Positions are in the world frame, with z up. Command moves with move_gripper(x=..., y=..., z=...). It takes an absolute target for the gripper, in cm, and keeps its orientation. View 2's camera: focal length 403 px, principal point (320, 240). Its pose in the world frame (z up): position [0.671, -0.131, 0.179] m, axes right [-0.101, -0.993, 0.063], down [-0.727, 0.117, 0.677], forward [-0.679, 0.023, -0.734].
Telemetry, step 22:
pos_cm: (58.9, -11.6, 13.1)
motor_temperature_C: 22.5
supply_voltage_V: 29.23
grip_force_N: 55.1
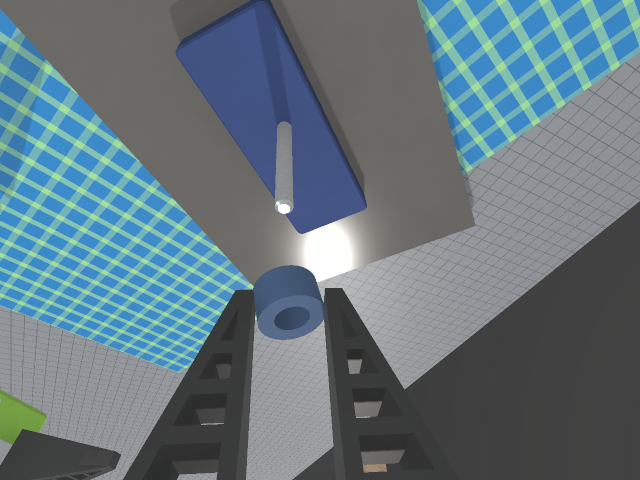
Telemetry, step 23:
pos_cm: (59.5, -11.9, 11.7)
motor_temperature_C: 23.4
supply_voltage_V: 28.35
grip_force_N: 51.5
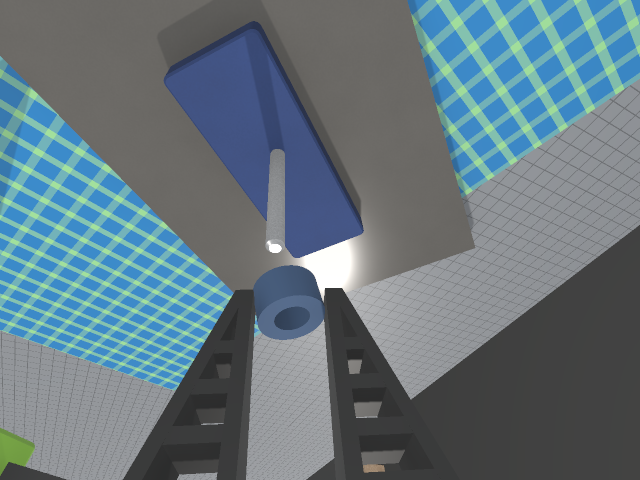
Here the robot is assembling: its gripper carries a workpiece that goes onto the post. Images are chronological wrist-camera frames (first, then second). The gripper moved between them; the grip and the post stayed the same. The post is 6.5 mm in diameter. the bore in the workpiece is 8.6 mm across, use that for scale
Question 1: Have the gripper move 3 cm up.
move_gripper(x=59.5, y=-11.9, z=14.7)
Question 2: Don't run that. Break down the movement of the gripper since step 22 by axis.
(0.6, -0.3, -1.4)
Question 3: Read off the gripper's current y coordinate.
-11.9 cm
